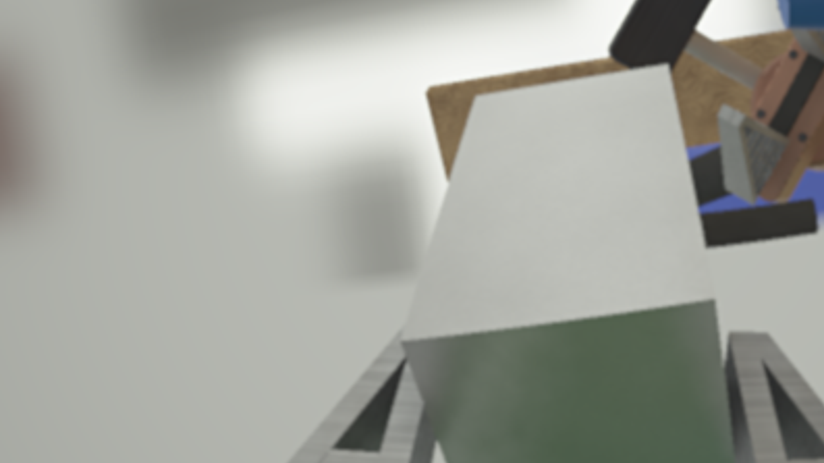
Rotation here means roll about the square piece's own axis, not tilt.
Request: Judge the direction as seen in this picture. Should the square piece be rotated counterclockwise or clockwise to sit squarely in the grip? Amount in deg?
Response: clockwise, 11.1 degrees
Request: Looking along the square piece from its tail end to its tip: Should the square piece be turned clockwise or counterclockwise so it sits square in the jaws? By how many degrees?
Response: clockwise, 11.1 degrees
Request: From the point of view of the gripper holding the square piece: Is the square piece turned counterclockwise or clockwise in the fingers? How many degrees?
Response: counterclockwise, 11.1 degrees
